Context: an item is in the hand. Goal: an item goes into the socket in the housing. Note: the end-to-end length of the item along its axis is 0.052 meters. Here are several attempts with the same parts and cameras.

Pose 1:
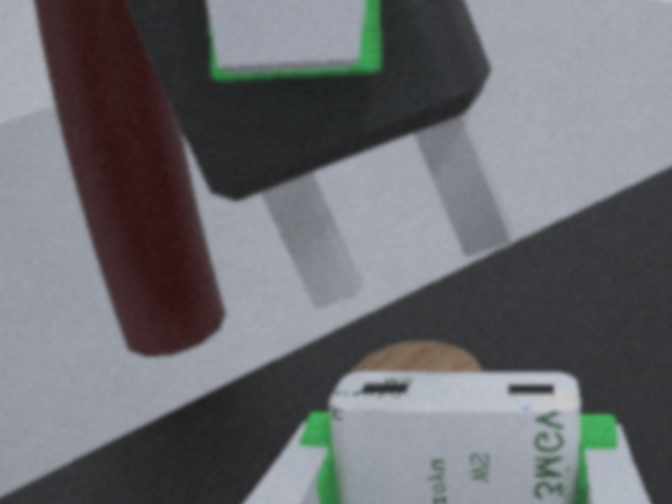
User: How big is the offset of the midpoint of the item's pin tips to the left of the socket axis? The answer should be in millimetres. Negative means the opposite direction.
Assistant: 5.7
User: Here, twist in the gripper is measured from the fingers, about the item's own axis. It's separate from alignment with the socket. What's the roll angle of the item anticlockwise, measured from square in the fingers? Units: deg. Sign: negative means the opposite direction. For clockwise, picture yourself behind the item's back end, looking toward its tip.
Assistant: -7
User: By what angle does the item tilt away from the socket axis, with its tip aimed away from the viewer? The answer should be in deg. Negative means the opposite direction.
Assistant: 4
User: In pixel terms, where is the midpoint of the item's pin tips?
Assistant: (413, 273)
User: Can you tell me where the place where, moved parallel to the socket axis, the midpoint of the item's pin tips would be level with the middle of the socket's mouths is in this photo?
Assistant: (419, 422)
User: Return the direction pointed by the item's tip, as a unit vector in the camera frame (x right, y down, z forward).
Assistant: [0.35, 0.88, 0.33]

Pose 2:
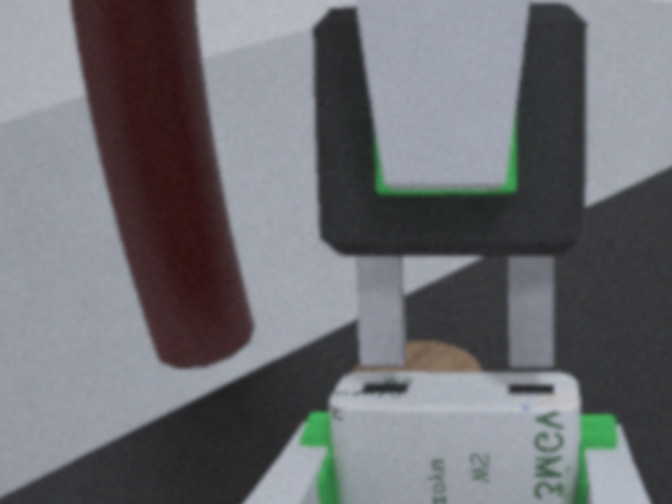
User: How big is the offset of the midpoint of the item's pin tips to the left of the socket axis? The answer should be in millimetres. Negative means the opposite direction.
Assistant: 0.0
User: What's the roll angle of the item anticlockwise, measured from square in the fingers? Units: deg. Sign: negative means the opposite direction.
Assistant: 0
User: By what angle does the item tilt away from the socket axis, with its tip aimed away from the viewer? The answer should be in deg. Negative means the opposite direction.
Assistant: 0
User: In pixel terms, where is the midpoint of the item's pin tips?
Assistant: (457, 364)
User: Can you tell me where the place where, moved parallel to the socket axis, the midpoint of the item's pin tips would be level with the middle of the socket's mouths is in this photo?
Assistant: (457, 388)
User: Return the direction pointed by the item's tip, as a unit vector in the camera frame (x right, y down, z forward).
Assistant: [0.00, 0.97, 0.24]

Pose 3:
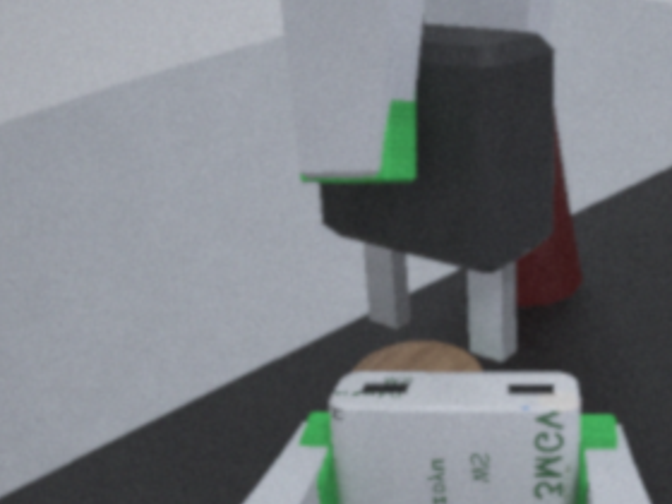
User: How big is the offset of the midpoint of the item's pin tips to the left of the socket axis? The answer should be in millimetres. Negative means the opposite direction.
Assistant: 2.7
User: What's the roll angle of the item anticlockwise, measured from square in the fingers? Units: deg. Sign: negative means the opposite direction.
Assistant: 1
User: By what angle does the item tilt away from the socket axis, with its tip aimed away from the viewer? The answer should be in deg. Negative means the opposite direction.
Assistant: 10
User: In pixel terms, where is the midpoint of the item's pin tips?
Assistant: (439, 337)
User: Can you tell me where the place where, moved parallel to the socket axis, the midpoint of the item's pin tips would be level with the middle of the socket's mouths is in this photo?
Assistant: (439, 346)
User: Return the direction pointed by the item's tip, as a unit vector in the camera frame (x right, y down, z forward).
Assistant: [0.00, 0.91, 0.41]

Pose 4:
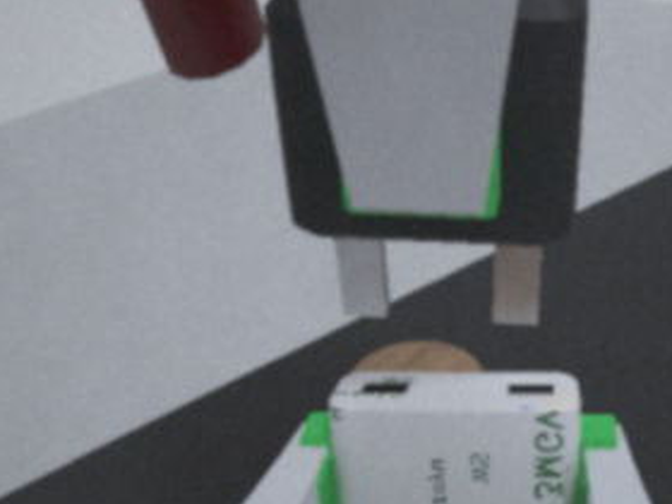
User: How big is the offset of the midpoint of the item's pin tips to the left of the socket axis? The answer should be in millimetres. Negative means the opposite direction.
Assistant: 2.1
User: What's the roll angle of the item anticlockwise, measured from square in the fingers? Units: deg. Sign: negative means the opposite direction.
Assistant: 0
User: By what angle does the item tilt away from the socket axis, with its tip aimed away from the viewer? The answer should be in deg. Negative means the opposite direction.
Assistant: 24
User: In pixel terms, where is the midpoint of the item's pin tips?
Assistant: (441, 313)
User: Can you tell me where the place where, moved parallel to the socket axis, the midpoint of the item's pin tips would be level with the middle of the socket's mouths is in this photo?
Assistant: (443, 388)
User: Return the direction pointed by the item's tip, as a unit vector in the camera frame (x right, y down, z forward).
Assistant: [-0.03, 0.79, 0.61]

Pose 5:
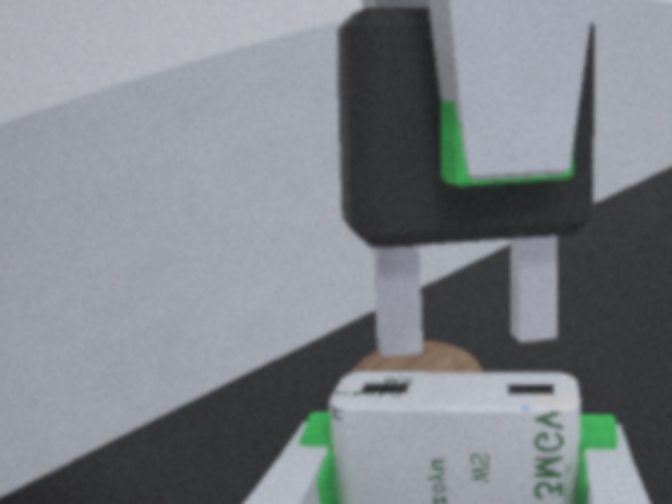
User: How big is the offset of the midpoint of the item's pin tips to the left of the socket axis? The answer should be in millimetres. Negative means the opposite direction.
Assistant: -1.8
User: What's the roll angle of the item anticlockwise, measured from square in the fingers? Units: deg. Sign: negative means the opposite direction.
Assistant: -8
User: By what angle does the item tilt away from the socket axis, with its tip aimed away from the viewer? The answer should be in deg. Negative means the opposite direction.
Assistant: 0
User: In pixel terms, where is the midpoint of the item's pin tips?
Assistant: (468, 345)
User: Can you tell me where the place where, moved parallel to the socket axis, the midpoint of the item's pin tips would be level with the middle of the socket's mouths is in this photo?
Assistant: (468, 368)
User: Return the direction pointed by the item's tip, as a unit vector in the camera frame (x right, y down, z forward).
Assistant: [0.00, 0.97, 0.24]

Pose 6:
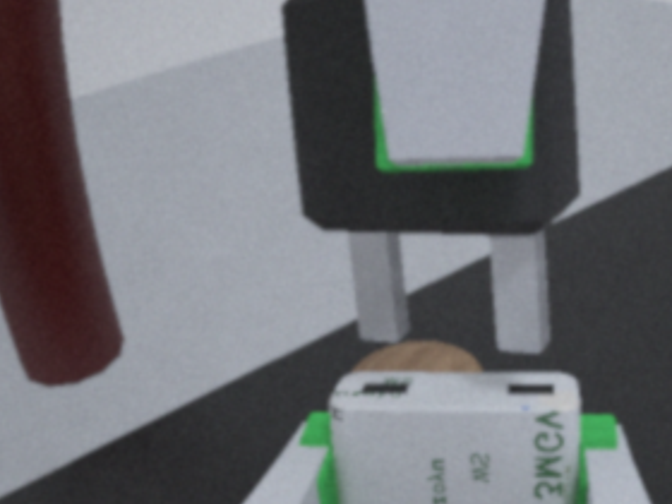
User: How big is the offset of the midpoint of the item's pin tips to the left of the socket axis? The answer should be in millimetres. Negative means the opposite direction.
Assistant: 0.6
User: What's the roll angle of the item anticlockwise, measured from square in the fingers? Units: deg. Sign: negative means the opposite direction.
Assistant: -30
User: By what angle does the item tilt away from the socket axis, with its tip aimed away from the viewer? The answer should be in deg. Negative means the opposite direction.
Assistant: 3
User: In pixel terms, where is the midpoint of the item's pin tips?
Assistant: (452, 342)
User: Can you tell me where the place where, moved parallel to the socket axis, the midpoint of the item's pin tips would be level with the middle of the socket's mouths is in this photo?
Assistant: (453, 395)
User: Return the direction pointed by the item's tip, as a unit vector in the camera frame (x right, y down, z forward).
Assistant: [0.06, 0.96, 0.29]
